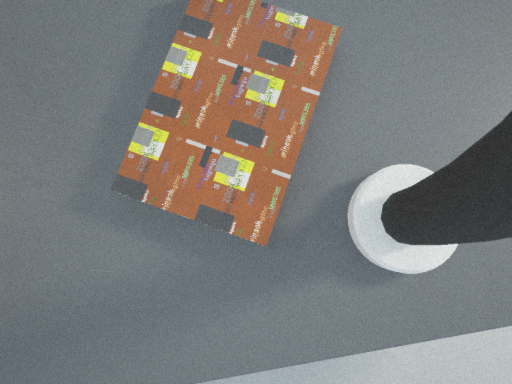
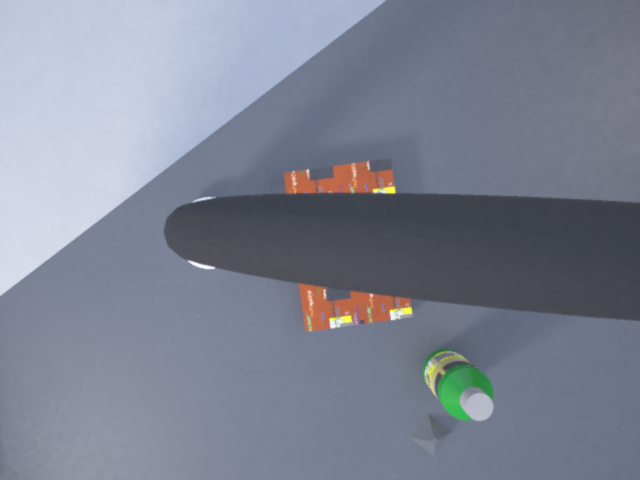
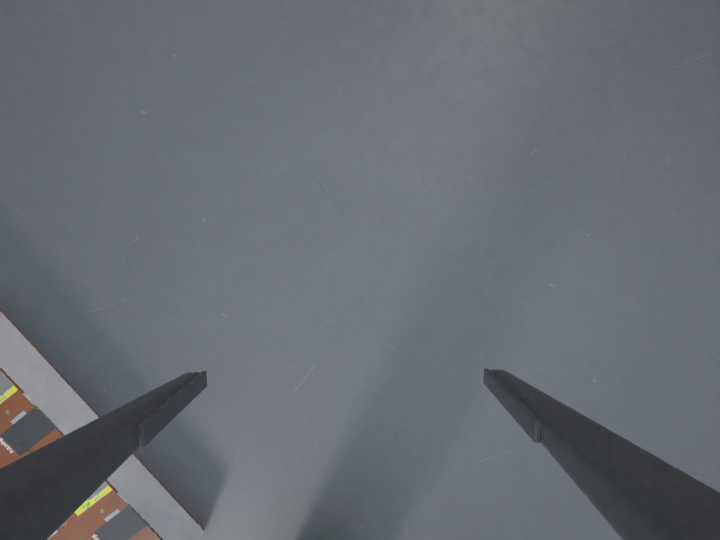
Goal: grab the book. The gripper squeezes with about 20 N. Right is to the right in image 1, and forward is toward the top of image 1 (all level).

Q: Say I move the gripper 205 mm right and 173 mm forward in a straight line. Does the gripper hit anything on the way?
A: Yes.
